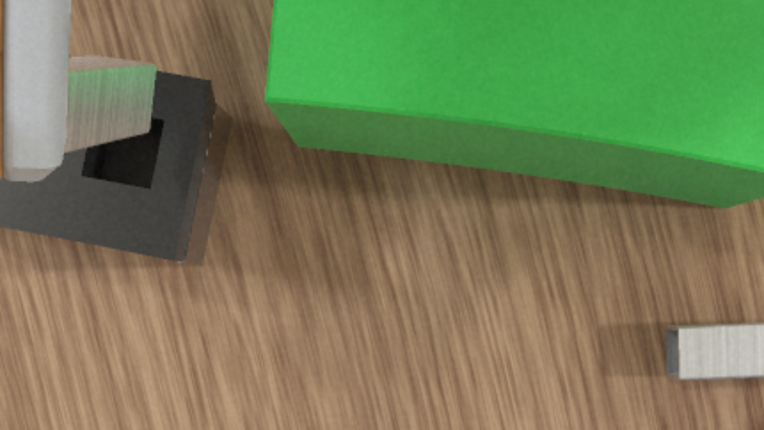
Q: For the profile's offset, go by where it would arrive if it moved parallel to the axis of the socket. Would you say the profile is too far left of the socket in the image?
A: No

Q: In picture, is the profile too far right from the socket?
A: Yes

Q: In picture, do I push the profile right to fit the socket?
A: No

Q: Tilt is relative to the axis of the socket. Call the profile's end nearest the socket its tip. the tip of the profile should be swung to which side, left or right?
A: left

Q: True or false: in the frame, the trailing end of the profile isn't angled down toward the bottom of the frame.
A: False

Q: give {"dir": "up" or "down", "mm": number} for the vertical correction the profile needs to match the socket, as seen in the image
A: {"dir": "down", "mm": 4.8}

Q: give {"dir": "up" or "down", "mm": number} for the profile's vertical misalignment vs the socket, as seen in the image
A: {"dir": "up", "mm": 4.8}

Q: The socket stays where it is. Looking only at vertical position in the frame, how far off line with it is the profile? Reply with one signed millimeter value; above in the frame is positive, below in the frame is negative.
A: +4.8 mm
